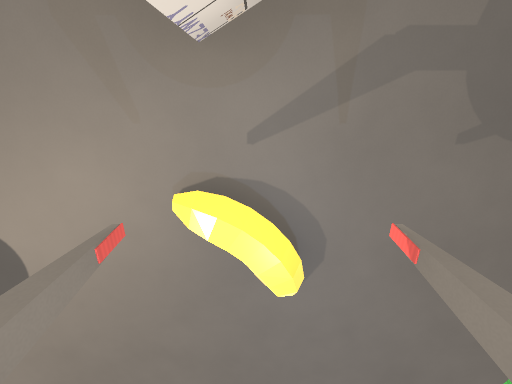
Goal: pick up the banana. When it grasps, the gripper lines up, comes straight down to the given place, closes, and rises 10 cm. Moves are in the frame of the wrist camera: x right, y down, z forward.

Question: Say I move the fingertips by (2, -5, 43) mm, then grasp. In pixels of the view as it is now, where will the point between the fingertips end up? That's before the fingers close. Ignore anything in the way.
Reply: (259, 208)

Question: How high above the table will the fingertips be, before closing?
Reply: 14 mm

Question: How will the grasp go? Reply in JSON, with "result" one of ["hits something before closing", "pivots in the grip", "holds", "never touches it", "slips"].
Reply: {"result": "slips"}

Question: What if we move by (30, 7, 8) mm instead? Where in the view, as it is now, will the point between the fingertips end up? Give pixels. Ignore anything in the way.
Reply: (326, 243)

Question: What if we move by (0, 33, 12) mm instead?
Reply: (256, 299)

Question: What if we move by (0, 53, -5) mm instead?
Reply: (257, 370)

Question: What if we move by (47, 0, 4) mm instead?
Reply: (369, 227)
